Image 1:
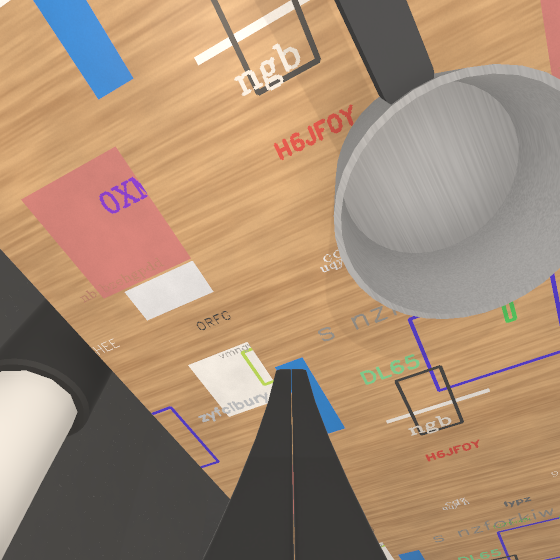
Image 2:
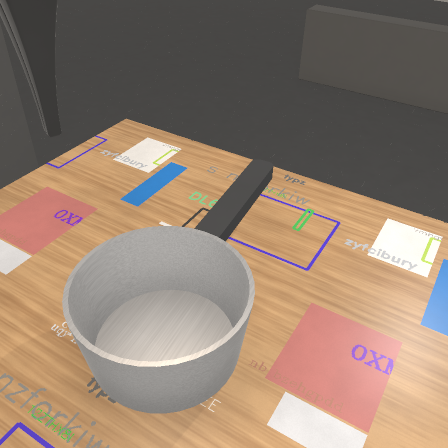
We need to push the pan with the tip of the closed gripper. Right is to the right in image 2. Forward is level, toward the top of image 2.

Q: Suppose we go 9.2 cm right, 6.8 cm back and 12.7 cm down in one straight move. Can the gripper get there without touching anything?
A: Yes
